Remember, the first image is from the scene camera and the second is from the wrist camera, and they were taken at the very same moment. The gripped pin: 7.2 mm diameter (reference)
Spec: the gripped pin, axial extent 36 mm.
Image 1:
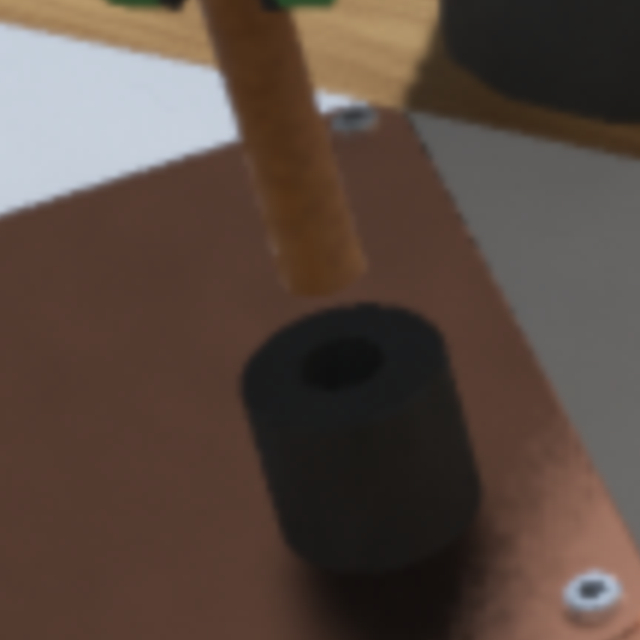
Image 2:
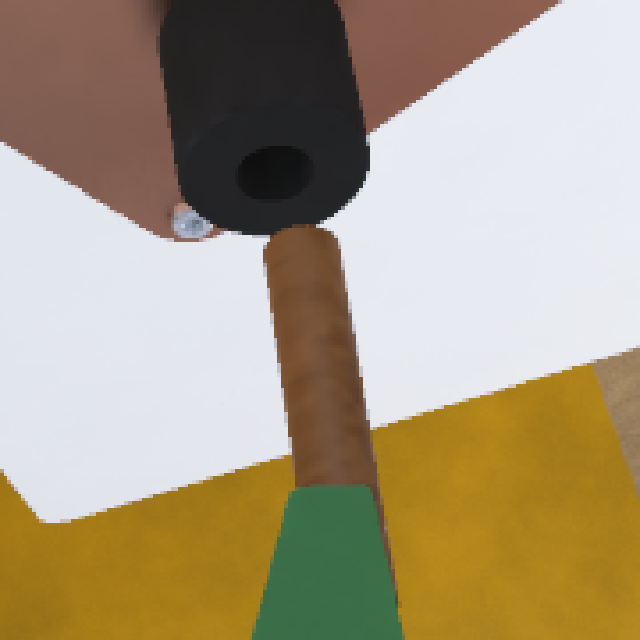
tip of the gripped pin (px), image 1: (323, 271)
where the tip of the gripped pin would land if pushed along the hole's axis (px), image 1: (346, 355)
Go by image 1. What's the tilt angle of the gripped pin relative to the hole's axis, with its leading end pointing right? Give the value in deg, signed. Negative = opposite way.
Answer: 1
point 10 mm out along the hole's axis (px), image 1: (315, 270)
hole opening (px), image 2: (275, 174)
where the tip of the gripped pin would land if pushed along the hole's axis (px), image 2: (287, 172)
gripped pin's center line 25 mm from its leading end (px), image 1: (252, 29)
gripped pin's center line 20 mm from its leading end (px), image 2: (330, 439)
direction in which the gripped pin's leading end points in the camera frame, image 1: [0.30, 0.83, 0.47]
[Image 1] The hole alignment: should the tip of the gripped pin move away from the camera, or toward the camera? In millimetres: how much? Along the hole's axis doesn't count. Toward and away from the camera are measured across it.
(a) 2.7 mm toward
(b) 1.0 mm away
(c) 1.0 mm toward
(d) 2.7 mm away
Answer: c
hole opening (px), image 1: (341, 363)
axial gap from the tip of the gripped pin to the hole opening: 9.0 mm
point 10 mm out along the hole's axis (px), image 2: (290, 262)
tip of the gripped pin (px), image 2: (301, 251)
